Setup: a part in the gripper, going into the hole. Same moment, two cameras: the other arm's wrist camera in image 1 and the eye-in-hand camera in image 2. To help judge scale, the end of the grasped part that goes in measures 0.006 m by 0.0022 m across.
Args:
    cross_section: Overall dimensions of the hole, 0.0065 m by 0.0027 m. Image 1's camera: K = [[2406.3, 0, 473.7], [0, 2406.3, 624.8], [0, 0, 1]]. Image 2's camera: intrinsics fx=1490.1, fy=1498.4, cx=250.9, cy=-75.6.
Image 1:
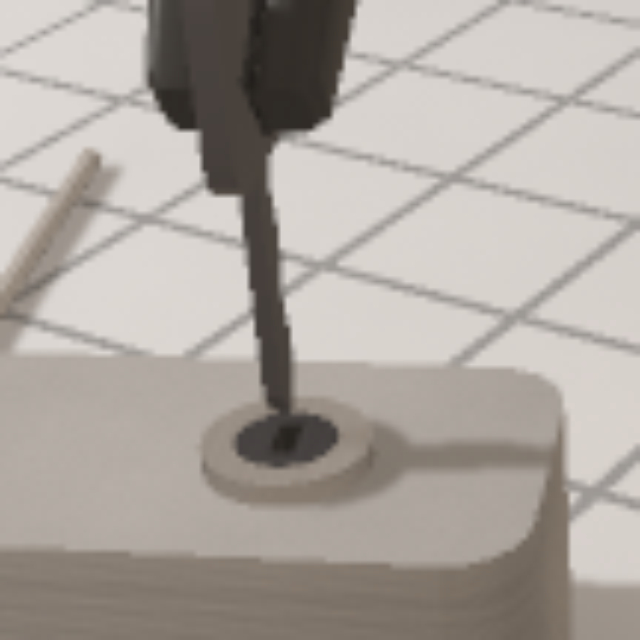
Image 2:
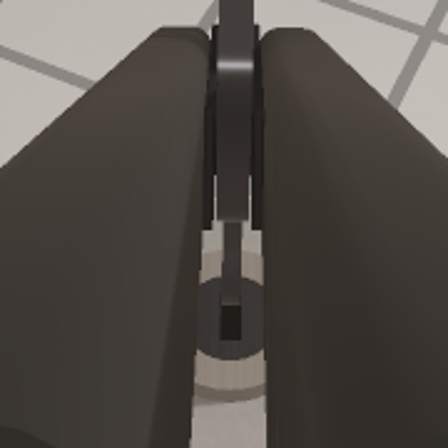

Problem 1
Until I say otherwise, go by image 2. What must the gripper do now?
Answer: It's lined up and straight, so guide it straight in.
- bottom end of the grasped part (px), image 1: (282, 408)
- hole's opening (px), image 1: (286, 439)
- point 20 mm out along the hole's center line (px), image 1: (268, 280)
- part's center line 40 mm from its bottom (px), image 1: (242, 69)
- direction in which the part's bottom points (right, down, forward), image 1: [0.06, 0.82, 0.58]
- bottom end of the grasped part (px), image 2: (231, 299)
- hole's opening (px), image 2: (230, 317)
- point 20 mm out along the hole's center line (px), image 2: (231, 220)
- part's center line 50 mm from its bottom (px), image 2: (236, 14)
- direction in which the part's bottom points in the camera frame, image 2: [-0.02, 0.73, 0.68]
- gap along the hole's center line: 0.4 cm
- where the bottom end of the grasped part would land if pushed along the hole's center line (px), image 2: (230, 317)
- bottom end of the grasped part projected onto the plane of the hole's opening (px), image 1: (286, 439)
